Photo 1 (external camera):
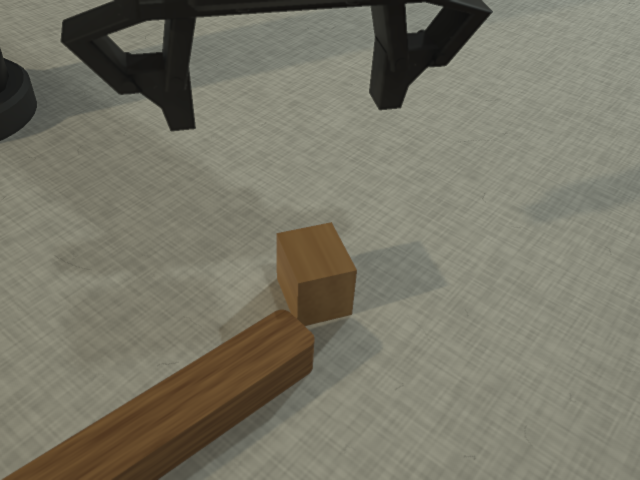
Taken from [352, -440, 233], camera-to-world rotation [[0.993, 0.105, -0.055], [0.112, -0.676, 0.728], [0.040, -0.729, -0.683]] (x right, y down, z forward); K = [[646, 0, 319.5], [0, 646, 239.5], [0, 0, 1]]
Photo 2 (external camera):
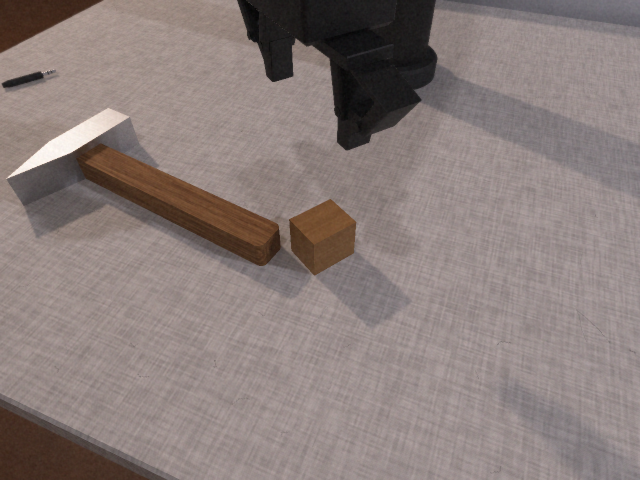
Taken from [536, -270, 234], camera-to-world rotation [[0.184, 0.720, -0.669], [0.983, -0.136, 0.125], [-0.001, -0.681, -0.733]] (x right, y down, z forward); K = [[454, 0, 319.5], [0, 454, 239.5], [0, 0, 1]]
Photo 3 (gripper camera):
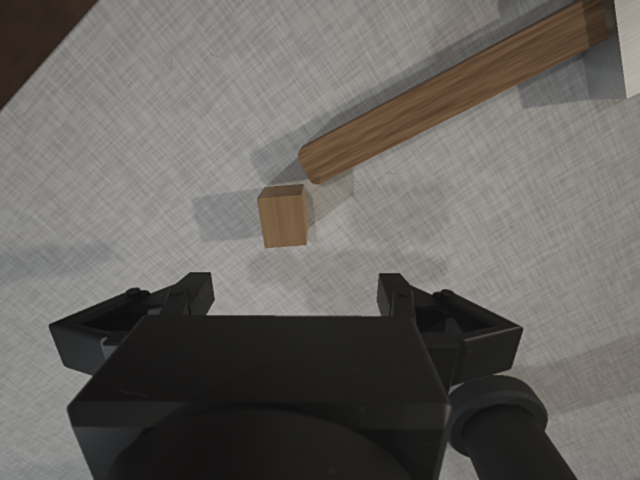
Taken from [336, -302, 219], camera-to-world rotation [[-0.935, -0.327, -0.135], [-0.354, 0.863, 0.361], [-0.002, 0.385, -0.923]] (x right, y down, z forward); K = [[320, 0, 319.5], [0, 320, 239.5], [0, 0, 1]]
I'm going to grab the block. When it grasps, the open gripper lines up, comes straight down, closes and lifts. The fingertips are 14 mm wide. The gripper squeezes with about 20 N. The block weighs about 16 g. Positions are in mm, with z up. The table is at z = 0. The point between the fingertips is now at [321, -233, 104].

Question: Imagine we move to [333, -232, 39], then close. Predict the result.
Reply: The fingers miss it, and close on air.
